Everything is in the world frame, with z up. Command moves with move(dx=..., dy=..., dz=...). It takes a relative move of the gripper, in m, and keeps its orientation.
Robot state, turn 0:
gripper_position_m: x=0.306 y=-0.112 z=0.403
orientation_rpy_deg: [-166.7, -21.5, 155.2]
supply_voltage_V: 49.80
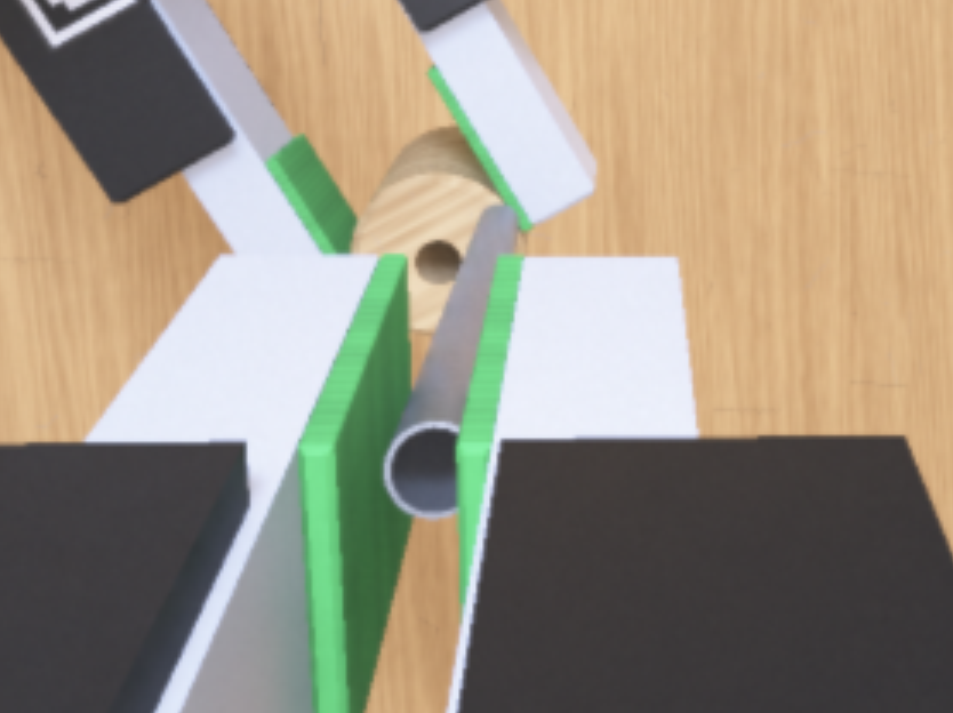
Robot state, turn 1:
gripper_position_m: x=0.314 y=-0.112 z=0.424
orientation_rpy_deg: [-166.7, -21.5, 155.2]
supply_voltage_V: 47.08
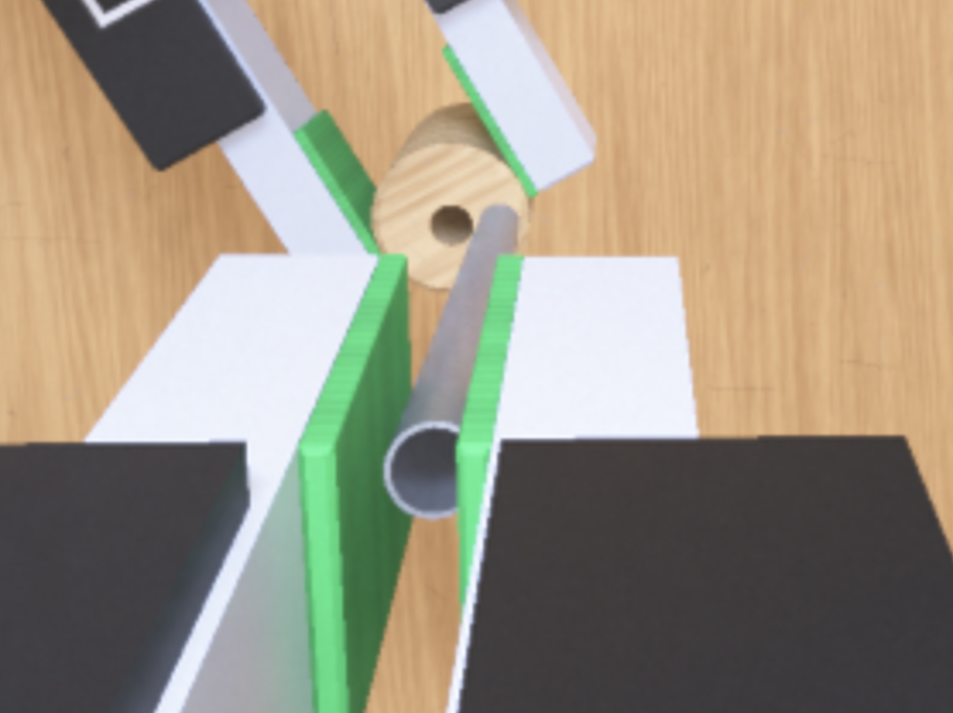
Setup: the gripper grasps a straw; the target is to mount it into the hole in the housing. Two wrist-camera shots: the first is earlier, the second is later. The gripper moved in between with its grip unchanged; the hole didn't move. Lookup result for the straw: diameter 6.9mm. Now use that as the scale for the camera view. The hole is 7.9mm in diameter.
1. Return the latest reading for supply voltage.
47.08 V
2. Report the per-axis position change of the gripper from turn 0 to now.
x=0.008 y=0.000 z=0.021
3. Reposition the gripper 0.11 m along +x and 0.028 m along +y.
move(dx=0.110, dy=0.028, dz=0.000)
